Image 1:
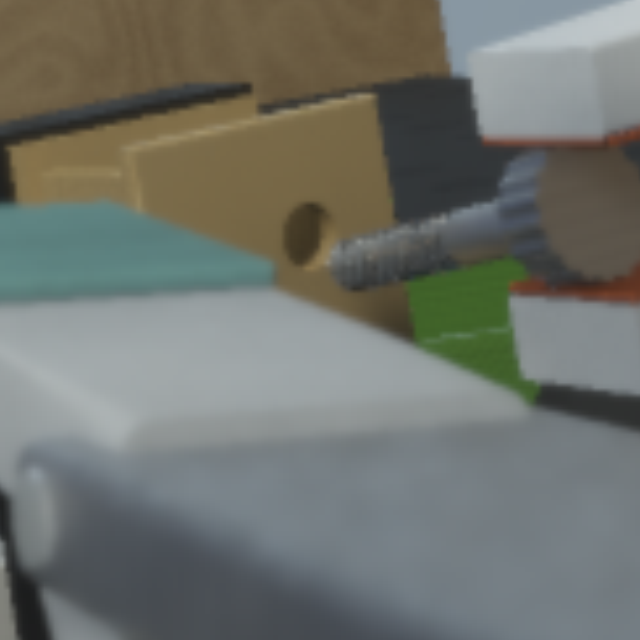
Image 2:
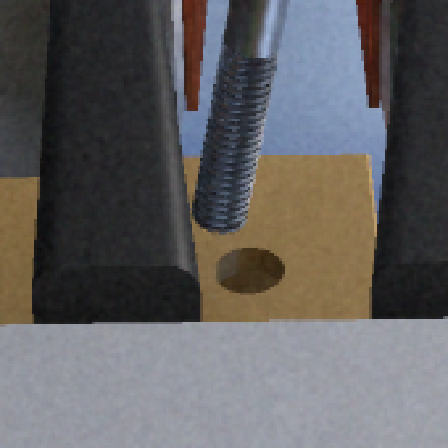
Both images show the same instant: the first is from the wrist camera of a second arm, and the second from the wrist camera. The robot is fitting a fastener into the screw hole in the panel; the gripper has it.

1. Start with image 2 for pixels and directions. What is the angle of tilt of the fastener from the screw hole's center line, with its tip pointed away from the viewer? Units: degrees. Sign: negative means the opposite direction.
2
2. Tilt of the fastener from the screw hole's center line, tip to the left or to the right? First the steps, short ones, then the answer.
Tip at (218,217)
20 mm back along its center line: (250,50)
If it were straight, that would be at (213,45)
The difference has a component of 36.7 px to the right
At about 9.99 px/mm, that's 36.7 / 9.99 = 3.7 mm
Its tail end leans asin(3.7 / 20) = 11° that way, so its tip points to the left
So: left
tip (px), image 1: (349,265)
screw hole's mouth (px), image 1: (309,236)
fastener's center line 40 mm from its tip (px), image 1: (587,208)
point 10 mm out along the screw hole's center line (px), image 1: (363,239)
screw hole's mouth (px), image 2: (249,270)
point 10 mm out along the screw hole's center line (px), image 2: (247,188)
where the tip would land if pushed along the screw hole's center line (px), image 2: (220,270)
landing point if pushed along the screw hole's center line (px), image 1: (314,263)
